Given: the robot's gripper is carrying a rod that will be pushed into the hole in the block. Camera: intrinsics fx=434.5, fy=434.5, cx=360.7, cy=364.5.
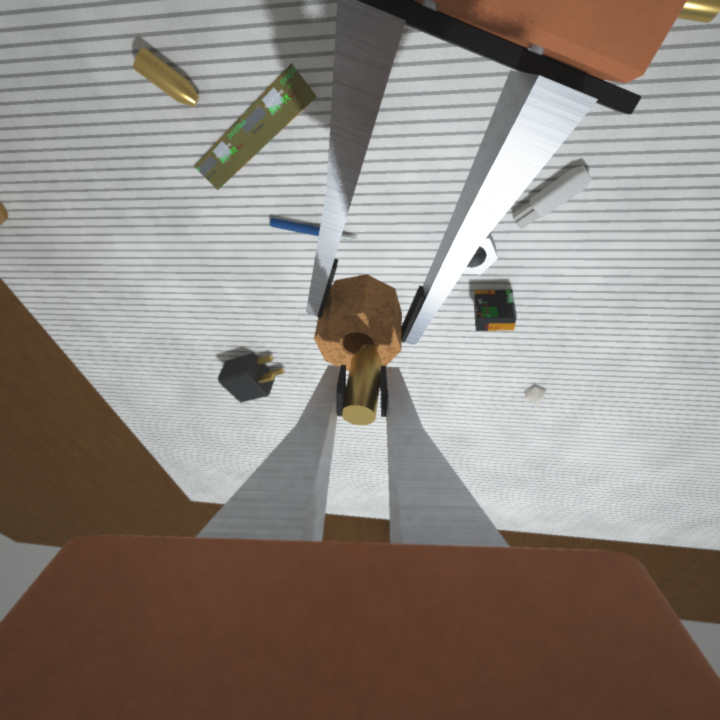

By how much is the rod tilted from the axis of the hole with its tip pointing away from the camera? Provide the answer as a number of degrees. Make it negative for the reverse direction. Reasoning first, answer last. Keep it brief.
Tip at (369, 349)
30 mm back along its center line: (360, 399)
If it were straight, that would be at (365, 400)
The difference has a component of 0.3 px farther from the camera
At about 1.37 px/mm, that's 0.3 / 1.37 = 0.2 mm
Its back end leans asin(0.2 / 30) = 0° that way
So: 0
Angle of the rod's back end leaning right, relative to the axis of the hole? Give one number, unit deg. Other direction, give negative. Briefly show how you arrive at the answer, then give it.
Tip at (369, 349)
30 mm back along its center line: (360, 399)
If it were straight, that would be at (365, 400)
The difference has a component of 4.2 px left
At about 2.31 px/mm, that's 4.2 / 2.31 = 1.8 mm
Its back end leans asin(1.8 / 30) = 3° that way, so its tip points right
So: -3
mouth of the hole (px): (357, 344)
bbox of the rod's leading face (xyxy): [361, 344, 377, 354]
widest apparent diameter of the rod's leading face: 16 px
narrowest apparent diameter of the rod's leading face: 11 px
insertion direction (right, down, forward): [0.07, -0.75, 0.65]
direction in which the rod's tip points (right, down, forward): [0.13, -0.75, 0.65]
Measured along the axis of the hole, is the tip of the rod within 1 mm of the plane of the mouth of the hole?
yes
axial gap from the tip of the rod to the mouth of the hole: 0.7 mm
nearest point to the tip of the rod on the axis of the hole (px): (357, 346)
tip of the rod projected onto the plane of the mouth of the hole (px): (369, 348)
